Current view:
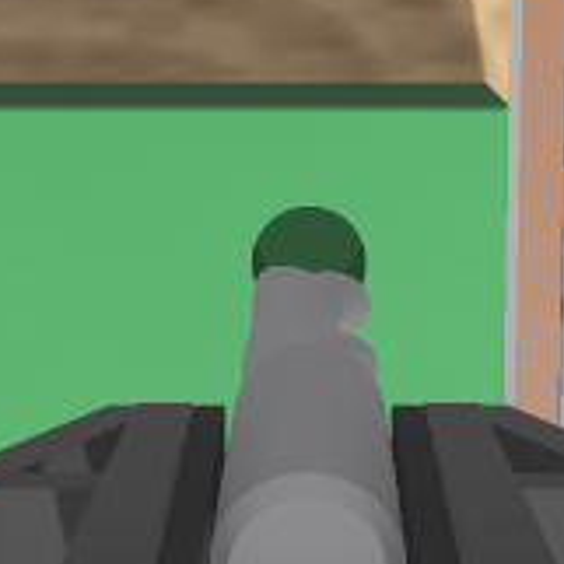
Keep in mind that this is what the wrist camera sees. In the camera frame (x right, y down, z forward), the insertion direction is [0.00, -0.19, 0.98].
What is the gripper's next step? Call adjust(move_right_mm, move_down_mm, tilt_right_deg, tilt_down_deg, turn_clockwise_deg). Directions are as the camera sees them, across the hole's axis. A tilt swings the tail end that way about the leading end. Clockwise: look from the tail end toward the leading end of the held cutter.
adjust(-0.2, 0.0, 0, 0, 0)
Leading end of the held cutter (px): (311, 300)
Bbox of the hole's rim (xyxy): [251, 206, 365, 319]
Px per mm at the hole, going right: 11.5
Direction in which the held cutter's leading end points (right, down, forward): [0.00, -0.19, 0.98]
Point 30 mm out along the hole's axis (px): (308, 327)
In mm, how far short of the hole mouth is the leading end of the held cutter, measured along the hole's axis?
Can't tell exactly from nearly end-on: roughly 13 to 33 mm. A look from the side would help.
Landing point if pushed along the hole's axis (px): (311, 263)
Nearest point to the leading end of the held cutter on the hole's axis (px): (308, 300)
